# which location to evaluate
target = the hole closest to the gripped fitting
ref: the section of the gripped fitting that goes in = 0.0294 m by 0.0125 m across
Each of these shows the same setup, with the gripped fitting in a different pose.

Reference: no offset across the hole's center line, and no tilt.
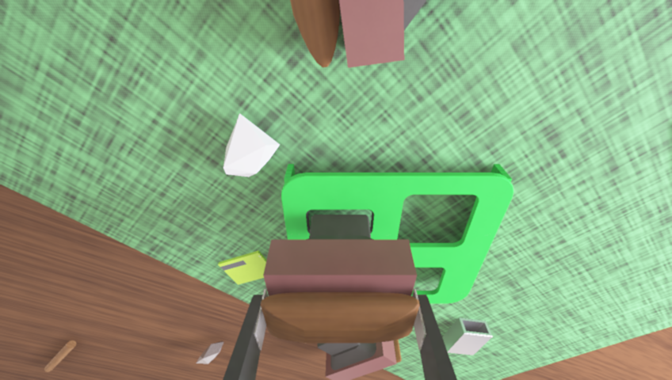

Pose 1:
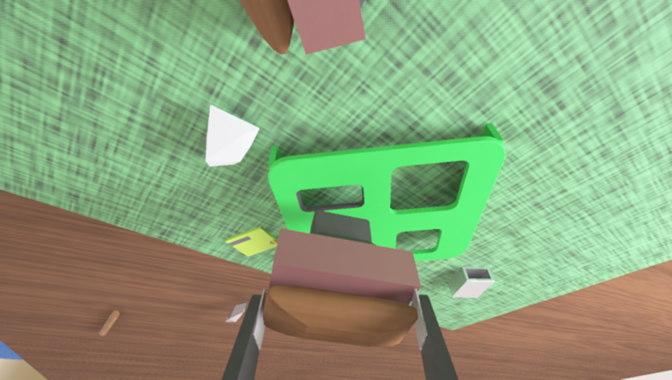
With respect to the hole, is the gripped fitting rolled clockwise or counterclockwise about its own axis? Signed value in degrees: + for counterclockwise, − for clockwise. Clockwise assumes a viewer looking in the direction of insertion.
-20
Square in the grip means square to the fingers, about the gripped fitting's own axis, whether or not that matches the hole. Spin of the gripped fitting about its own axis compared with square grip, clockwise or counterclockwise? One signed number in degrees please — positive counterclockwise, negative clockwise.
-14
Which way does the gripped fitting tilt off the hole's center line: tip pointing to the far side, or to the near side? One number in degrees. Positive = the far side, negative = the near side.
11
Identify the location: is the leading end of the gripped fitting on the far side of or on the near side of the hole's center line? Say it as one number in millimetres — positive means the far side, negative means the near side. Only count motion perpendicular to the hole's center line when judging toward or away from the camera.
7.3
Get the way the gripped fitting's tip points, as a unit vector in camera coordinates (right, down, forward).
[0.00, -0.61, 0.79]

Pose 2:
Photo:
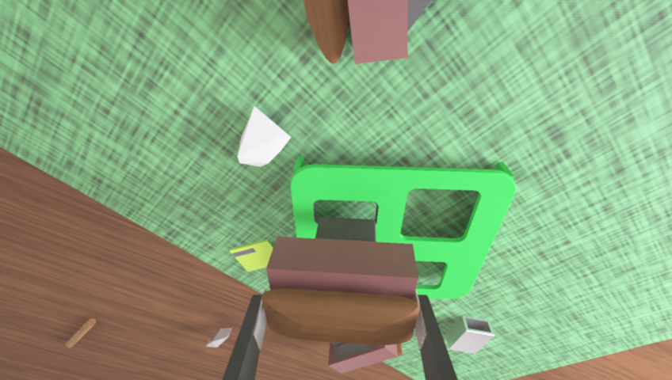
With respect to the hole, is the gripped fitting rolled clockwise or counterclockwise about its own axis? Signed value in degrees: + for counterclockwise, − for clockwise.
0
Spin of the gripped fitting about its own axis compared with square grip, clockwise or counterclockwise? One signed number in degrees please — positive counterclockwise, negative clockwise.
0
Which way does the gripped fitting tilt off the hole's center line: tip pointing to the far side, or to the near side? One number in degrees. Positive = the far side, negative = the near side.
3
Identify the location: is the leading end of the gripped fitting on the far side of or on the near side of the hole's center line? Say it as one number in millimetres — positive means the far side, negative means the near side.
1.7
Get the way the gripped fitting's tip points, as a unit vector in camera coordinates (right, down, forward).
[0.08, -0.56, 0.82]

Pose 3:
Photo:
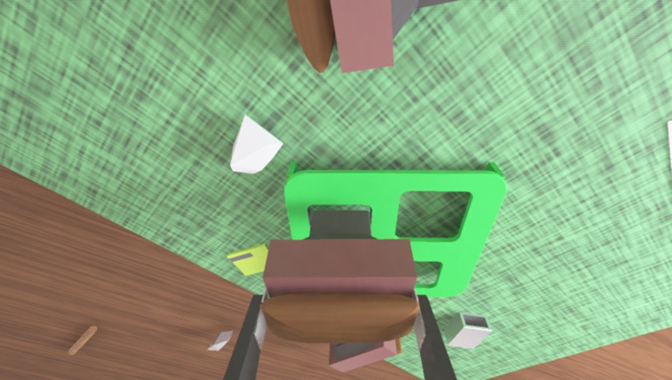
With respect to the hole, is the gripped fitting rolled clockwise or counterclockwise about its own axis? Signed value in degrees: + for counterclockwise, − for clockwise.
0
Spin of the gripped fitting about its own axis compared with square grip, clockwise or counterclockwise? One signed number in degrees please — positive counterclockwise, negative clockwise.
1
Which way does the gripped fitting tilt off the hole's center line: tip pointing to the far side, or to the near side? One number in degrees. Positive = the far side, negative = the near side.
-3
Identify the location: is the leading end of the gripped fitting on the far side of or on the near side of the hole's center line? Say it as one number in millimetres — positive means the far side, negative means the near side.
-6.8
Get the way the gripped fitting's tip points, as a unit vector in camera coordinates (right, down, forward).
[0.01, -0.66, 0.75]

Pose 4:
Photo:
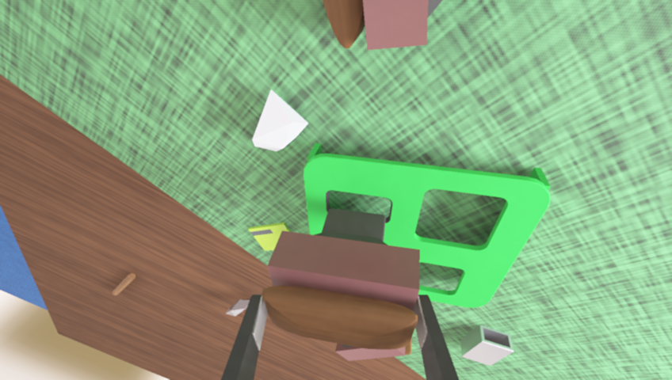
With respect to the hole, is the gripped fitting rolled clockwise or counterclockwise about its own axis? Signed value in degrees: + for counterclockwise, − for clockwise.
0
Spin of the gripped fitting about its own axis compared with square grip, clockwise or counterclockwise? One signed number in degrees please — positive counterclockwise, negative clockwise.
0
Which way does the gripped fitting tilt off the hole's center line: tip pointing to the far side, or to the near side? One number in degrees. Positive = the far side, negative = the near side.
0
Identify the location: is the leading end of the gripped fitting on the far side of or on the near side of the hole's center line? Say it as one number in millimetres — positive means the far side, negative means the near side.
2.3
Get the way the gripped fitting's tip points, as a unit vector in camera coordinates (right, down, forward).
[0.18, -0.65, 0.74]
